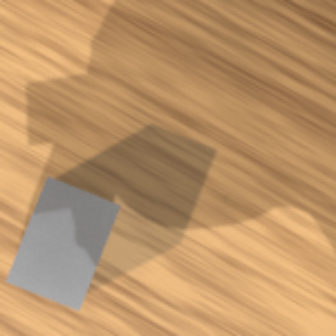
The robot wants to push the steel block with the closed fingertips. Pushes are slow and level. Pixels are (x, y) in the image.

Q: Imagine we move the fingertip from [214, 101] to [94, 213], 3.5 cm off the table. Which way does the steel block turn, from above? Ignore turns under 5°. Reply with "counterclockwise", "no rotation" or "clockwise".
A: no rotation
